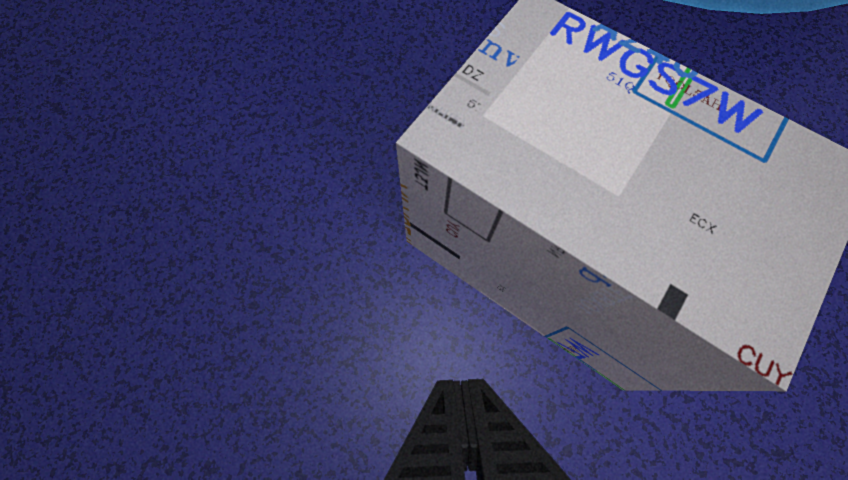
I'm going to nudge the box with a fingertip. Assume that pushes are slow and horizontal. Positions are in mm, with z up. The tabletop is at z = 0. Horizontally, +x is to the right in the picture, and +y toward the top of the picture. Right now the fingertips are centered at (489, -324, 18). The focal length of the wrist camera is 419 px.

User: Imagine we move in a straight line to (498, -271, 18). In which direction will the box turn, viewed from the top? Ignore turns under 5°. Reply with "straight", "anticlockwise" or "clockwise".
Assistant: clockwise

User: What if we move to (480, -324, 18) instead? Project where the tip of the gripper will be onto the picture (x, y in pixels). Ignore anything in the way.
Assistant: (425, 392)

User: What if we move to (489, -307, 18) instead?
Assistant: (458, 329)

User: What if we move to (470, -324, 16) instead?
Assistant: (390, 392)
